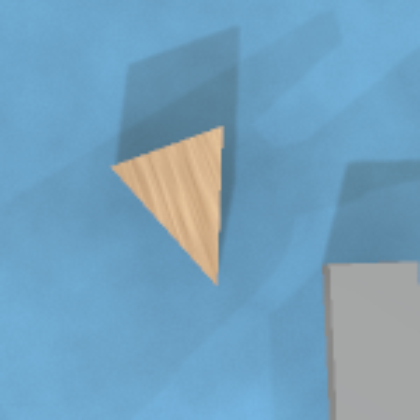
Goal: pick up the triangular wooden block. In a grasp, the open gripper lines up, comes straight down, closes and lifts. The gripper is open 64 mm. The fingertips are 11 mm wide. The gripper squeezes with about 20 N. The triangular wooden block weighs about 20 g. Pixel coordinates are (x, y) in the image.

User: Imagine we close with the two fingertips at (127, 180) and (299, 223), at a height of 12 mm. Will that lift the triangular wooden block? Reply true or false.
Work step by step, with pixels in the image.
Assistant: Way in: a finger hits the triangular wooden block at (124, 182).
Answer: false
